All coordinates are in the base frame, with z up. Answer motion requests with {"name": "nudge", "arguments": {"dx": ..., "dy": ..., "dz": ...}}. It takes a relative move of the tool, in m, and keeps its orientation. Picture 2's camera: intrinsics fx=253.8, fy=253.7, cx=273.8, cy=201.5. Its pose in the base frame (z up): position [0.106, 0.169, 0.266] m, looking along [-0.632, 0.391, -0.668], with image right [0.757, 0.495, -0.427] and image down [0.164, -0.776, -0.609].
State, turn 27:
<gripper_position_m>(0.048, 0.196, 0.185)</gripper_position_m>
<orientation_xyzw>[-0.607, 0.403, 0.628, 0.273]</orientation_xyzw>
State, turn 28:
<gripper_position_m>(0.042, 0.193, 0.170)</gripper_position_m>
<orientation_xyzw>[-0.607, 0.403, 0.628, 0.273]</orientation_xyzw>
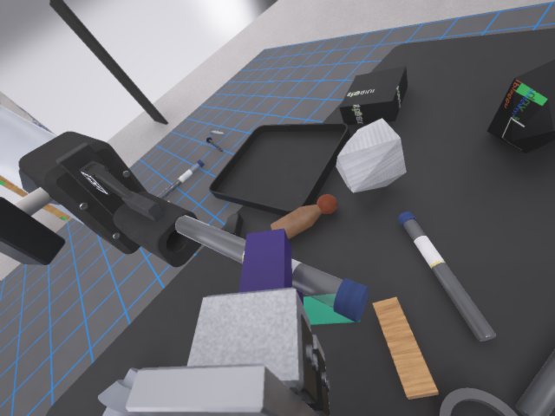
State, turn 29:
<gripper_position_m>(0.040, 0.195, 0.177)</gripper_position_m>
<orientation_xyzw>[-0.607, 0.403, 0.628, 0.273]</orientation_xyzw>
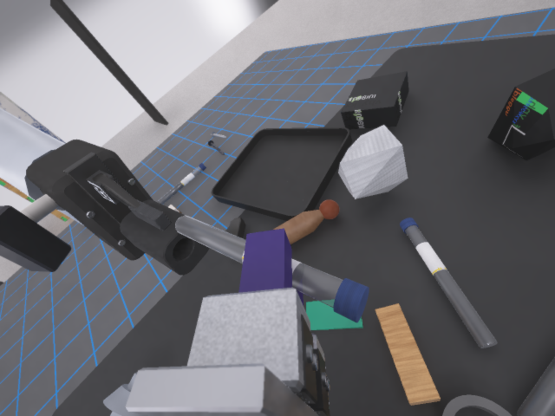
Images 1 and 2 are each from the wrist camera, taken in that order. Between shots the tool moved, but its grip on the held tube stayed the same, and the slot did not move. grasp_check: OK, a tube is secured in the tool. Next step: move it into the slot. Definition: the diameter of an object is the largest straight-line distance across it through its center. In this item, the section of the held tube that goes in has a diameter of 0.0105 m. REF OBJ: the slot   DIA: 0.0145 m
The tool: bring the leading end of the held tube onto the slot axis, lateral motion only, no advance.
{"name": "nudge", "arguments": {"dx": -0.003, "dy": -0.010, "dz": -0.016}}

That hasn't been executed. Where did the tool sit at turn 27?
(0.048, 0.196, 0.185)
